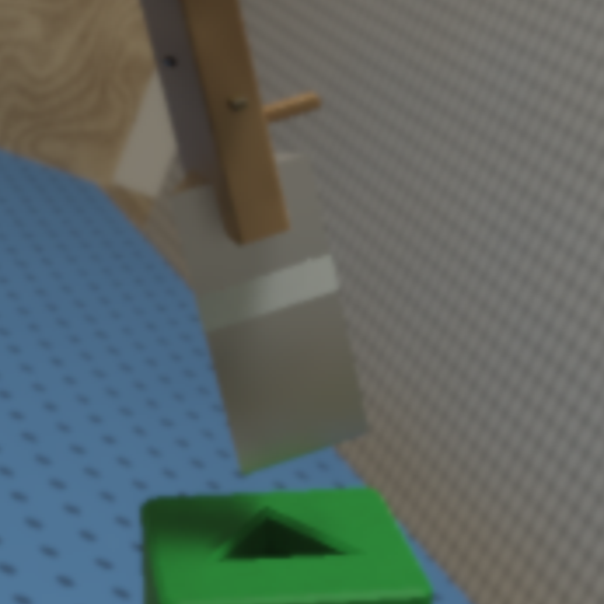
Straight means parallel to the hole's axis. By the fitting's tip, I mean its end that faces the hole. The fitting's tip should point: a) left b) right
a
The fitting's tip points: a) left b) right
b
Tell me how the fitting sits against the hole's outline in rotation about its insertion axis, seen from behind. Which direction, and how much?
Counterclockwise, 8.8 degrees
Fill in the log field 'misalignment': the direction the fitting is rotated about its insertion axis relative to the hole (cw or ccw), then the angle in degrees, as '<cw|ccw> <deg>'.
ccw 8.8
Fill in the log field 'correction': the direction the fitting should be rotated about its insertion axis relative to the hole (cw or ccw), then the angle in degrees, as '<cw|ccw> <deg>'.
cw 8.8
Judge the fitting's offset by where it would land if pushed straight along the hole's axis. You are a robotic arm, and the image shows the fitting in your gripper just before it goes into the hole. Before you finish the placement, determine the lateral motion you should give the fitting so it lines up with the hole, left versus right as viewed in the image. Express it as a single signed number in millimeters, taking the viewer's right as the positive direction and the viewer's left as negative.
-0.9 mm
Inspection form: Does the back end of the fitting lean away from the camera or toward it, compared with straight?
The back end leans 3.9° toward the camera.
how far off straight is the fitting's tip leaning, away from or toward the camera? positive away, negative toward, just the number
+3.9°
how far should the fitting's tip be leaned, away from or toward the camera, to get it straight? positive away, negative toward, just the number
-3.9°
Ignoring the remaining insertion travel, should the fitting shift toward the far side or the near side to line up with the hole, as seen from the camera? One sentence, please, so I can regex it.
It should shift toward the near side.
